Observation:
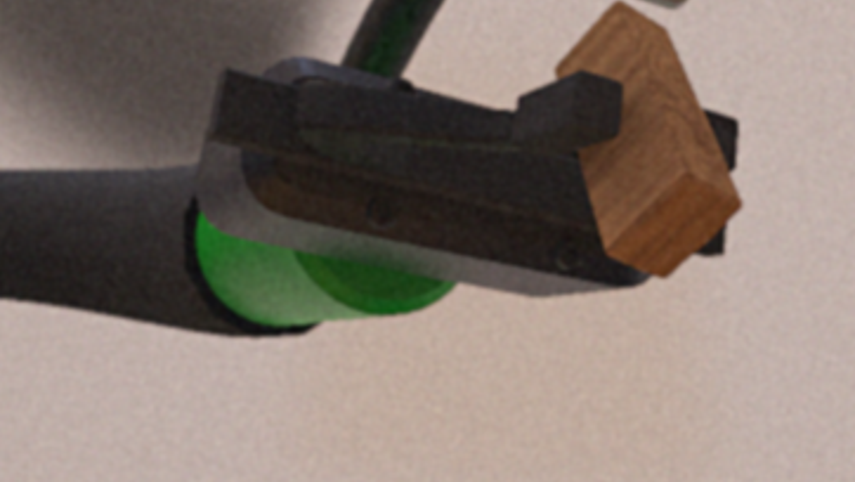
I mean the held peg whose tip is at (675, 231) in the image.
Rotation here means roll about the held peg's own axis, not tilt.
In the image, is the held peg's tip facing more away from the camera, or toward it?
toward
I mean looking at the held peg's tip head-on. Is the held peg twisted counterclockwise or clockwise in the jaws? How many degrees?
clockwise, 10°
